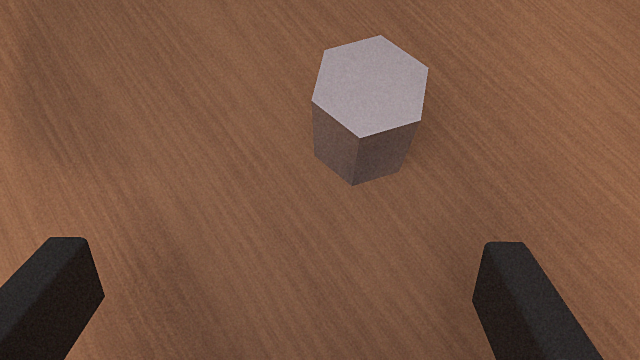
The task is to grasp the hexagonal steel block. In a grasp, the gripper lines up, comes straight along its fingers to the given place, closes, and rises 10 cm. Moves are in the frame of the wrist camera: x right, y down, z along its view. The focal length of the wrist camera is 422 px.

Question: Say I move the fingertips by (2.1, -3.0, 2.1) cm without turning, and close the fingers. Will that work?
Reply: No

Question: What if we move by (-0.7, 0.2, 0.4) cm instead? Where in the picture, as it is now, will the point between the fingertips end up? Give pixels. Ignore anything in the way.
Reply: (259, 275)

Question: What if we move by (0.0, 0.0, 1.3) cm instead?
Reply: (289, 261)

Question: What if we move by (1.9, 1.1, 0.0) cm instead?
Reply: (358, 312)

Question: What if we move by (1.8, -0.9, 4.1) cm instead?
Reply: (347, 220)

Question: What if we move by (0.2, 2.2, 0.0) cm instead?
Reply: (295, 358)
